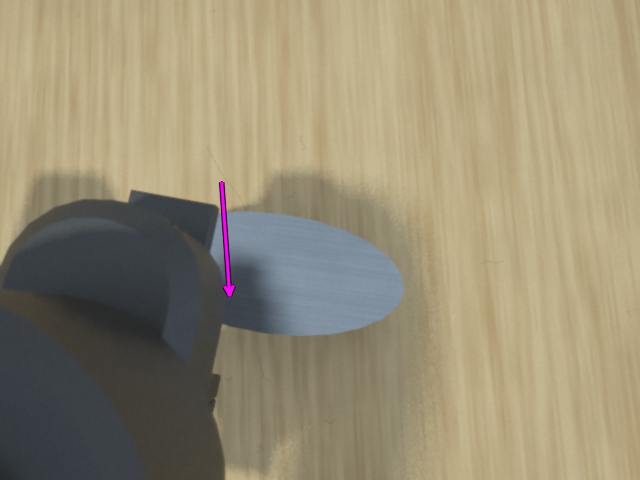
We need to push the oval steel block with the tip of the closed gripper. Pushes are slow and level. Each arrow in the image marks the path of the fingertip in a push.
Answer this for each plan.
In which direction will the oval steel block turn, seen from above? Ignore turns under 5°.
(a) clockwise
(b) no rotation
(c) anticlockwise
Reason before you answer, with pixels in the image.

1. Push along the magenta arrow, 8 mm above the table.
Center of mass: [277, 276]
Path: [221, 182] to [229, 294]
Looking along the push, its line passes 24 mm right of the center of mass.
Pushing on the right turns it counterclockwise.
Answer: c
